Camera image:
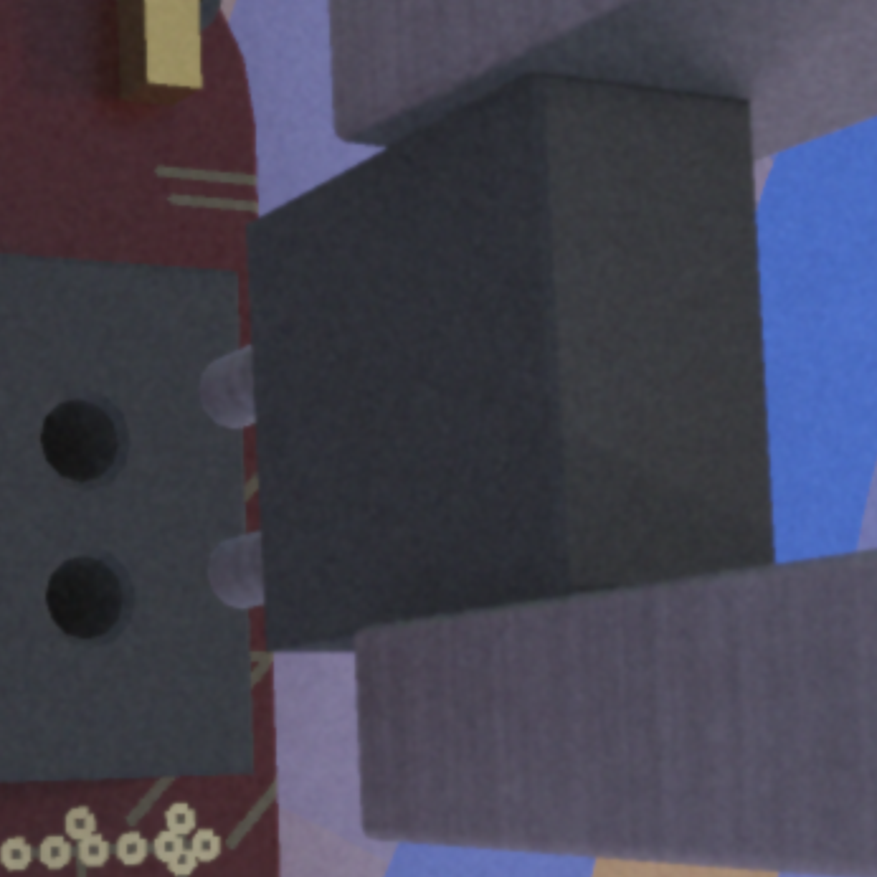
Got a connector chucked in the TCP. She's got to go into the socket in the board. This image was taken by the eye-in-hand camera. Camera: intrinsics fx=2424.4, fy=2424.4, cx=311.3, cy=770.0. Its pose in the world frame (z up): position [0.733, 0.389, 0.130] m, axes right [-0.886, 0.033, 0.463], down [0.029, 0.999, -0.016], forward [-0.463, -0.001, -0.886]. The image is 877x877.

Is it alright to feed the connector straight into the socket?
Yes. It's lined up and straight, so push it straight in.
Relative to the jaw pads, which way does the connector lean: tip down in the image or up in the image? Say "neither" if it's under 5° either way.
neither
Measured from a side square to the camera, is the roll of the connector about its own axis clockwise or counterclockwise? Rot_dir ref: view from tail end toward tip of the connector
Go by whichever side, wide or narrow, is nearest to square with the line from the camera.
clockwise
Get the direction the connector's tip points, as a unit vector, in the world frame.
[0.02, 0.03, -1.00]
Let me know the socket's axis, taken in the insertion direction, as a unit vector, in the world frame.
[0.00, 0.00, -1.00]
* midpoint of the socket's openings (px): x=85, y=518
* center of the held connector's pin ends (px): x=235, y=482
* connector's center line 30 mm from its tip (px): x=640, y=344
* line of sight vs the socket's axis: 23.2°
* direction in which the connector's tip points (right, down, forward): [-0.48, 0.05, 0.88]
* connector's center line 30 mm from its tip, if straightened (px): x=627, y=373
